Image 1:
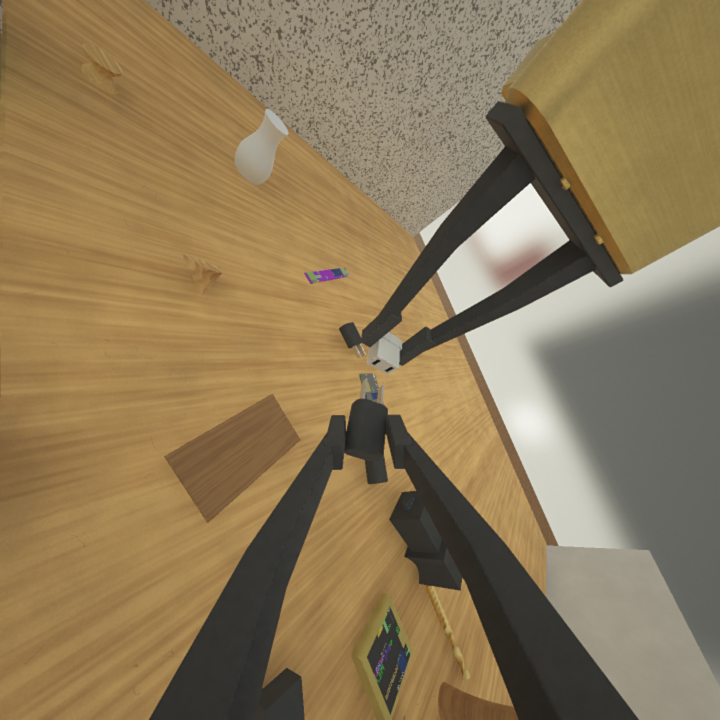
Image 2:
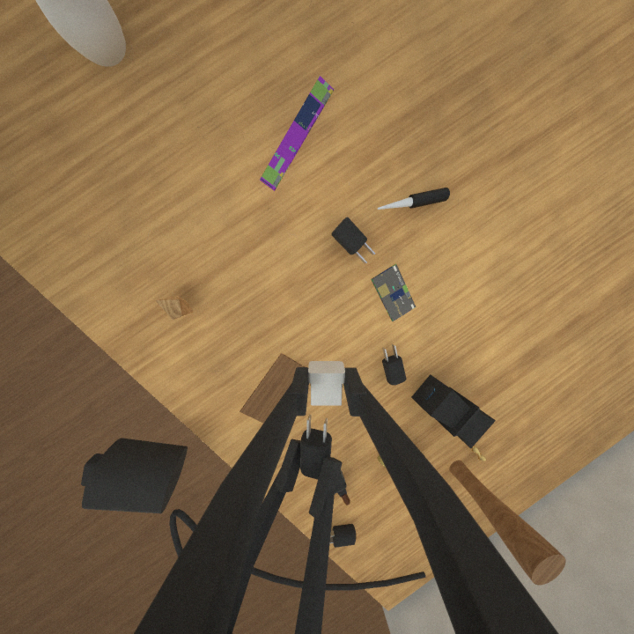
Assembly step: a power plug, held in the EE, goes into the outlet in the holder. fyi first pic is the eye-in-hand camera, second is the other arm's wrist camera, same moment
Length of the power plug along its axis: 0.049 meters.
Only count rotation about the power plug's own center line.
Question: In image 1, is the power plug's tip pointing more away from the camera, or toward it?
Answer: Away

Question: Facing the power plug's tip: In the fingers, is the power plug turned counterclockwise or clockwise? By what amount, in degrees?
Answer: Counterclockwise, 23°
